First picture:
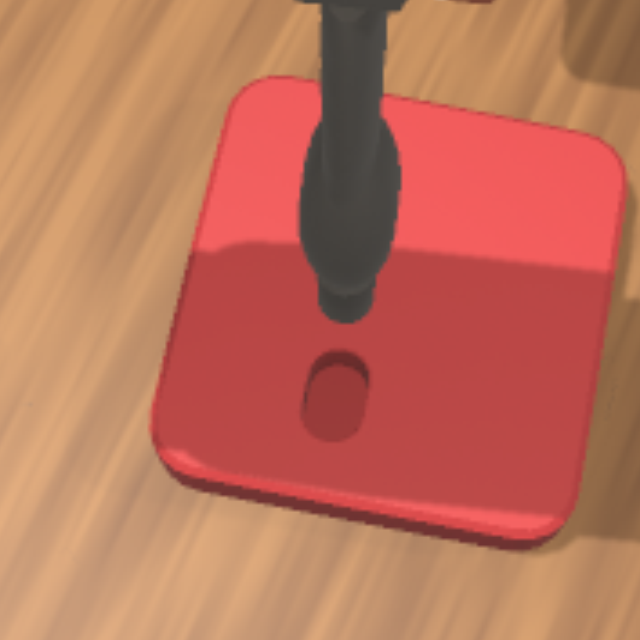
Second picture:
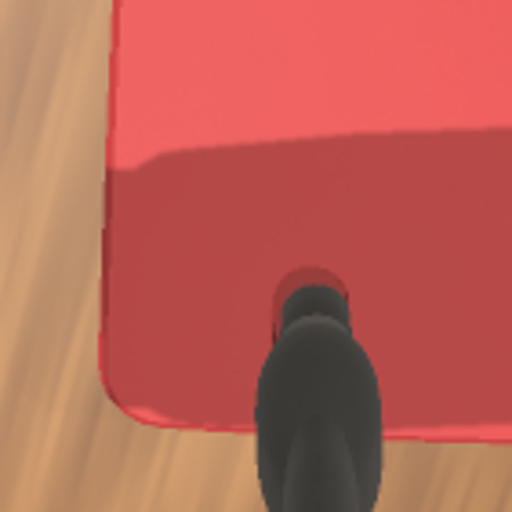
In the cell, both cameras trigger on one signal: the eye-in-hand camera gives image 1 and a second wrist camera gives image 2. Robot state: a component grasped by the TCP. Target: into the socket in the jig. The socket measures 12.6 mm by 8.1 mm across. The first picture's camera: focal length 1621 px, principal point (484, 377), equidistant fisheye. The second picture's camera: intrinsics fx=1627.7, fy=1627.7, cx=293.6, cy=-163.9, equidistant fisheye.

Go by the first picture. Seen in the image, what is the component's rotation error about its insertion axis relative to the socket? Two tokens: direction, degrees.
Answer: anticlockwise 4.9
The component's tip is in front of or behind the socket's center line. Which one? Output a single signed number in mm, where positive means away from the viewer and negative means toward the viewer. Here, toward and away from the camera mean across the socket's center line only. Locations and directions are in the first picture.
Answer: +6.5
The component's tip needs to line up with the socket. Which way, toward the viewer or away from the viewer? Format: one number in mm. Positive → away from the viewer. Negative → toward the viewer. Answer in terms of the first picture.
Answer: -6.5
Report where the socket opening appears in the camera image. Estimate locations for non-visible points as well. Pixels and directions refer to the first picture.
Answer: (335, 394)
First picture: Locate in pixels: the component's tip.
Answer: (347, 281)
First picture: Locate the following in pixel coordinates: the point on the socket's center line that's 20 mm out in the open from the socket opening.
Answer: (335, 347)
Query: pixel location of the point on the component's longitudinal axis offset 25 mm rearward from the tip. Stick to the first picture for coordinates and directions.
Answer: (349, 198)
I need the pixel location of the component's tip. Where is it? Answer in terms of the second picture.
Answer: (316, 337)
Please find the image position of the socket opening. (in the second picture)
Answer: (309, 322)
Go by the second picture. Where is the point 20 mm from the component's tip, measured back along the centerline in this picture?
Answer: (318, 410)
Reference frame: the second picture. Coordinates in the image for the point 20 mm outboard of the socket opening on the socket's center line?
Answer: (310, 382)
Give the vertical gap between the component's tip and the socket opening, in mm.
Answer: 25.5
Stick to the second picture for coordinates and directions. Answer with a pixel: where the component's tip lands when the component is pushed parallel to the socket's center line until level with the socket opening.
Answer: (314, 265)
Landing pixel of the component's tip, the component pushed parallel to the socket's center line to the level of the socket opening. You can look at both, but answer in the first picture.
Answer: (346, 347)
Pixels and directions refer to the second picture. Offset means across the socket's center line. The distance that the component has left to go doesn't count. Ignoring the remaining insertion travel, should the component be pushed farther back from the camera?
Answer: Yes.
